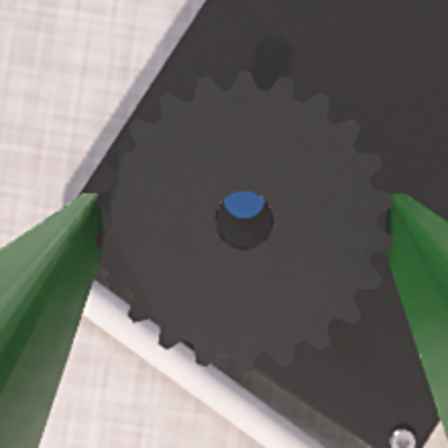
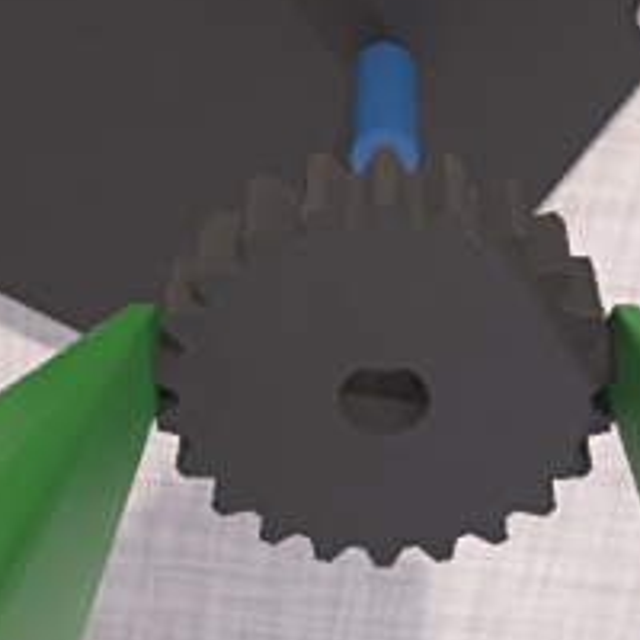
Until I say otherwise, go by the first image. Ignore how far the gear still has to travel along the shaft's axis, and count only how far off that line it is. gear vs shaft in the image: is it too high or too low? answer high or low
low
